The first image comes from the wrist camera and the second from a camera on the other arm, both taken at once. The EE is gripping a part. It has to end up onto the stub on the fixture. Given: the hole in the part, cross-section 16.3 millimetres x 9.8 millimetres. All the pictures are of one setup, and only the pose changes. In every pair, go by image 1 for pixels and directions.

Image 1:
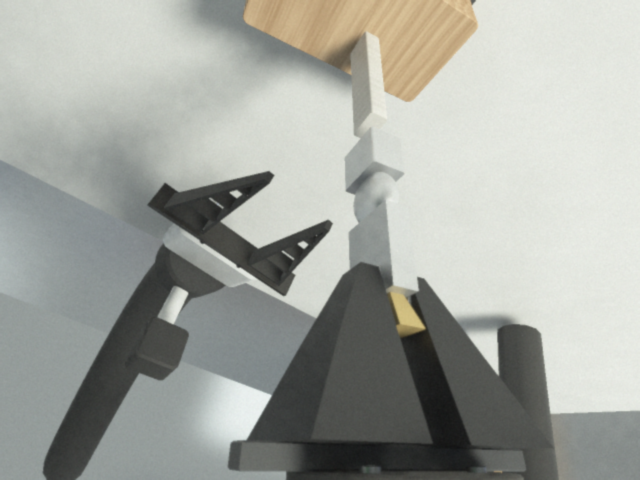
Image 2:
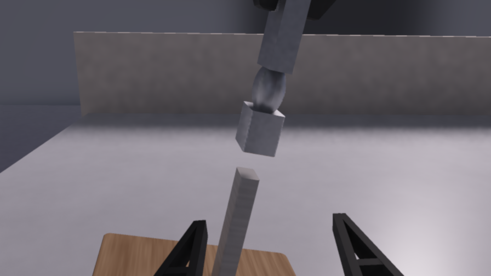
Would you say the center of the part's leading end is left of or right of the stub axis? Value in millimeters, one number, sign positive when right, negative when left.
0.0
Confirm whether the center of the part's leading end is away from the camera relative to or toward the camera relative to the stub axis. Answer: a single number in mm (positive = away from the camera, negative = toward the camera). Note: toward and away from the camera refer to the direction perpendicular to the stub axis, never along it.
0.0
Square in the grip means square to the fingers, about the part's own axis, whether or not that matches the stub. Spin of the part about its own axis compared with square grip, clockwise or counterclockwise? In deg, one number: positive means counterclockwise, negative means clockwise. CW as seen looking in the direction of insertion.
0
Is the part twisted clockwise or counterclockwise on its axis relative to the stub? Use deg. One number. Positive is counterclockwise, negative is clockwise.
0
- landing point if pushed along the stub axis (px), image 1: [370, 127]

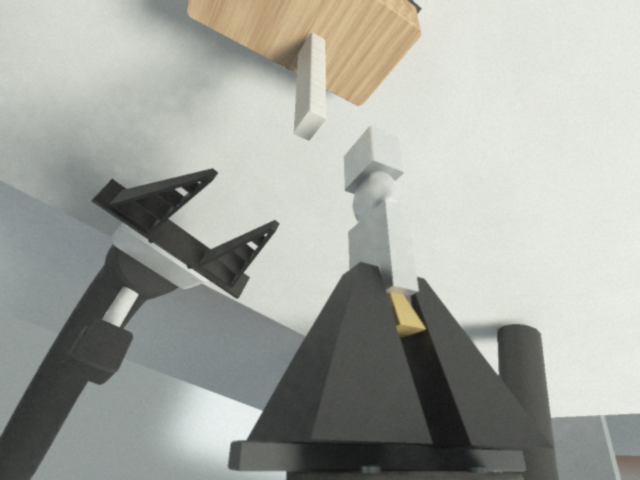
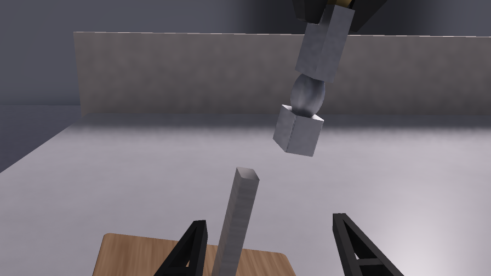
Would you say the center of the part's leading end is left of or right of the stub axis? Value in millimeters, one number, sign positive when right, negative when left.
26.8
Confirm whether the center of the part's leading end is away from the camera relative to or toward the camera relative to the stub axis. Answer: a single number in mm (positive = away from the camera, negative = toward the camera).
2.0
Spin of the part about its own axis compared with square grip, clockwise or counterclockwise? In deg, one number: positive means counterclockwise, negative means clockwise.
0
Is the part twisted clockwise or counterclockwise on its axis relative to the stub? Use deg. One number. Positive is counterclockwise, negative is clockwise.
4
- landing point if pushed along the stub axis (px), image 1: [368, 127]
